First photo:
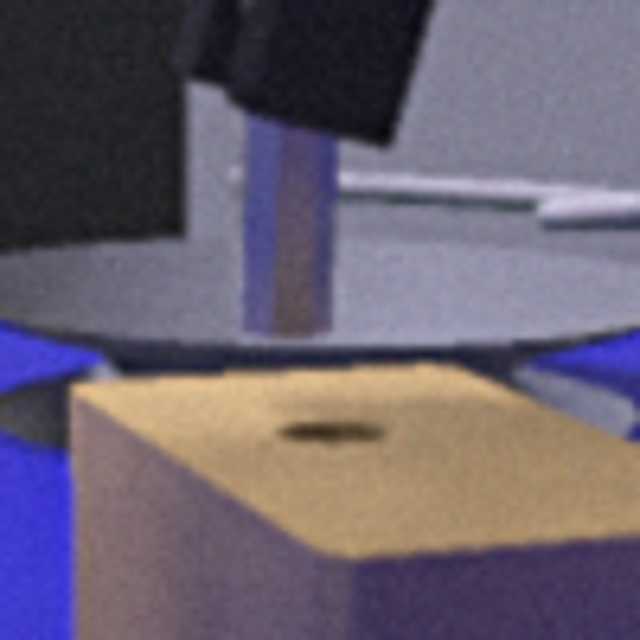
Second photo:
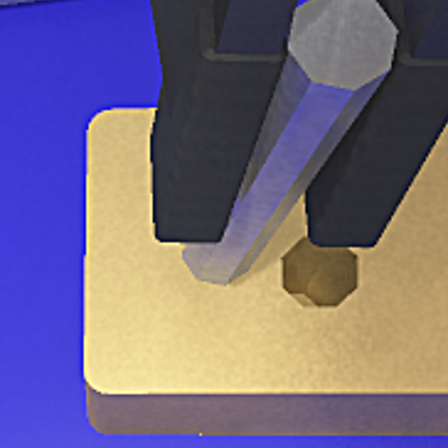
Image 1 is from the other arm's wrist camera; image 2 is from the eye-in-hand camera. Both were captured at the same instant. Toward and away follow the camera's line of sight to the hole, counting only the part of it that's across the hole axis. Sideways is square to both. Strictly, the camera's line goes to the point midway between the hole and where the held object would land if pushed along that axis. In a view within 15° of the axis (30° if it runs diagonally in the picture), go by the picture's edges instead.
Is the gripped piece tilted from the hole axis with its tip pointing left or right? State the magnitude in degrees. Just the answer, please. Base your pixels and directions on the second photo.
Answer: Left, 6 degrees
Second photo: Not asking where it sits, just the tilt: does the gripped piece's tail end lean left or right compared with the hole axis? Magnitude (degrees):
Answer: Right, 6 degrees
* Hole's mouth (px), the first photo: x=333, y=432
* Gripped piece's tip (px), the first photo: x=283, y=327
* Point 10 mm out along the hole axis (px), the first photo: x=334, y=314
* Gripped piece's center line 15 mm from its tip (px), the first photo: x=290, y=159
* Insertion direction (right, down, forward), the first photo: [-0.03, 0.98, 0.17]
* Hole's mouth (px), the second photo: x=319, y=271
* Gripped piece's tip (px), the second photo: x=217, y=251
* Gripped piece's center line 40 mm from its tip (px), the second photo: x=327, y=64
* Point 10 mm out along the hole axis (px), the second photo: x=337, y=240
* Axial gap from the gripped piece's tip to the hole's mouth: 7 mm
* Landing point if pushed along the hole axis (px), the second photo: x=211, y=272
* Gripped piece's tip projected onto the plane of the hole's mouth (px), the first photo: x=282, y=404
